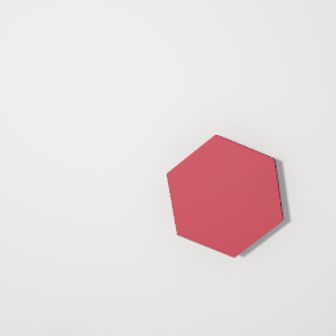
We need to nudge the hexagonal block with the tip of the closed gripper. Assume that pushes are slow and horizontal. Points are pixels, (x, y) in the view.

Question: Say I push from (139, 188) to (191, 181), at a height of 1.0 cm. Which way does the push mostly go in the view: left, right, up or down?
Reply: right

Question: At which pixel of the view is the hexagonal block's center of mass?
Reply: (226, 196)

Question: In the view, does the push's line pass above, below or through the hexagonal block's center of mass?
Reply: Above it

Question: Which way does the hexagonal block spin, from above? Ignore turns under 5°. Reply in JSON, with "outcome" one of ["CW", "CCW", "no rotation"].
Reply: {"outcome": "CW"}
